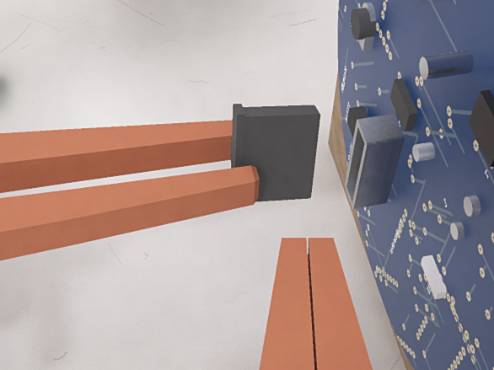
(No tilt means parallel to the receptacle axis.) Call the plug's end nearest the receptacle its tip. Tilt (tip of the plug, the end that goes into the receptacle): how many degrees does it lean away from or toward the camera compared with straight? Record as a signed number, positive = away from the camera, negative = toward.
4°
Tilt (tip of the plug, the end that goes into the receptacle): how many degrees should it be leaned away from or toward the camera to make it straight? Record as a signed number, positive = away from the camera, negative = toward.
-4°
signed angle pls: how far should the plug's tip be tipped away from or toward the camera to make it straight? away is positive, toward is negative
-4°
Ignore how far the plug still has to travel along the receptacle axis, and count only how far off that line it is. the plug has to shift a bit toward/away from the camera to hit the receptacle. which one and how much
toward, 3.1 mm
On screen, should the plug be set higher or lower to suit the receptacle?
lower
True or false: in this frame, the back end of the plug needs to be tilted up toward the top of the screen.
False
